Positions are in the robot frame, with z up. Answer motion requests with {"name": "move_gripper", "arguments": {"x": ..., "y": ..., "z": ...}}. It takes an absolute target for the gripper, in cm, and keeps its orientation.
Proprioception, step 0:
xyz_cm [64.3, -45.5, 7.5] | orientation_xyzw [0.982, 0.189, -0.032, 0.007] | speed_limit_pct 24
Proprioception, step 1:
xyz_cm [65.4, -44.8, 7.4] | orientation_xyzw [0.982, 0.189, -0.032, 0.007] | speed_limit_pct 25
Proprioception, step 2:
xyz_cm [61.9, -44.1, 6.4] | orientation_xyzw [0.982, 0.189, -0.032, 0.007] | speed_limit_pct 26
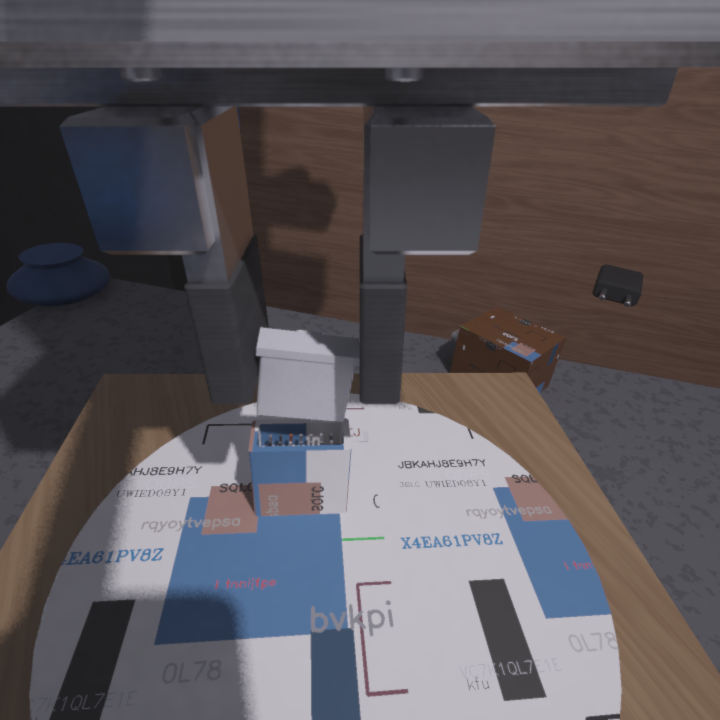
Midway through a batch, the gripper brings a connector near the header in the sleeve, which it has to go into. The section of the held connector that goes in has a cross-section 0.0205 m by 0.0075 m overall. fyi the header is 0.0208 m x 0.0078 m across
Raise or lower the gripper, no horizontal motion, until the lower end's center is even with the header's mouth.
{"name": "move_gripper", "arguments": {"x": 61.9, "y": -44.1, "z": 5.7}}
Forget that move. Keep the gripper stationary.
{"name": "move_gripper", "arguments": {"x": 61.9, "y": -44.1, "z": 6.4}}
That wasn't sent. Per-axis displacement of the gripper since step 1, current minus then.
[-3.5, 0.7, -1.0]
